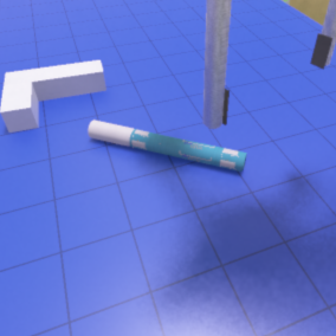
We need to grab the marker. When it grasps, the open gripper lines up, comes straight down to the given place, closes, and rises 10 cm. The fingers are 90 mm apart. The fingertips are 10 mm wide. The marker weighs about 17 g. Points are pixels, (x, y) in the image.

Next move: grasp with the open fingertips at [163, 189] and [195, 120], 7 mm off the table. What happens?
It's held firmly, and lifts cleanly.
